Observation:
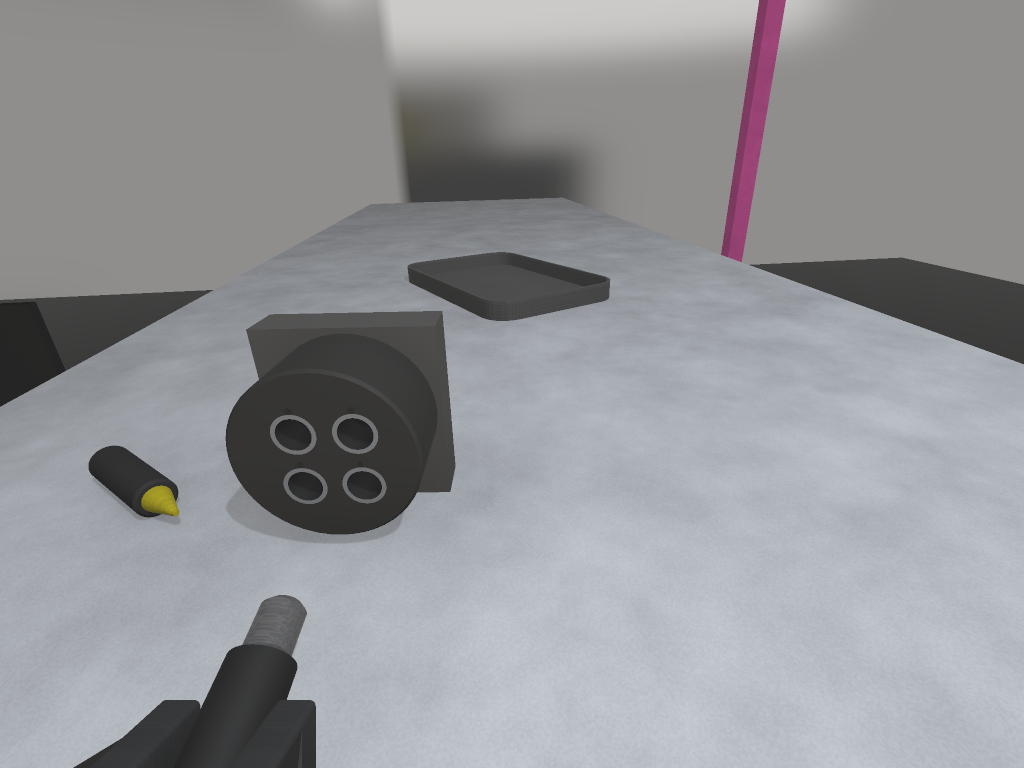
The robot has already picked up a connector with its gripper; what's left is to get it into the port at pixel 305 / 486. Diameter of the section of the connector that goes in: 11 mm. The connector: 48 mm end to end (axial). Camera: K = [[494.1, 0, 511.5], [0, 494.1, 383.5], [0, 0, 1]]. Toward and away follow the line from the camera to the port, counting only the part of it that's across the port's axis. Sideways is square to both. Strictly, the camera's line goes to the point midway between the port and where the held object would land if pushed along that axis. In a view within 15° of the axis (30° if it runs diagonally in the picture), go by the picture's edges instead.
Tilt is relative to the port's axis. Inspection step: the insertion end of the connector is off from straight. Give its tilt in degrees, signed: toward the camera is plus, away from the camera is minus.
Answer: 7°
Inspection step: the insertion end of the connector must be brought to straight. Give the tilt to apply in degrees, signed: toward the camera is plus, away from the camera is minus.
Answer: -7°
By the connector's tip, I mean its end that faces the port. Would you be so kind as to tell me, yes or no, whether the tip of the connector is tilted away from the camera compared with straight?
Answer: No
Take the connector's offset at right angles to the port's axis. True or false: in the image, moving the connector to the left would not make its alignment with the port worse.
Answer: True
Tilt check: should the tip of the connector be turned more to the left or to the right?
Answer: right
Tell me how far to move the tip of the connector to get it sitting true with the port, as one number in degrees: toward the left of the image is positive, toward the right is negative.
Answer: -5°
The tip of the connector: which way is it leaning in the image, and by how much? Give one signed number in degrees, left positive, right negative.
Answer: 5°
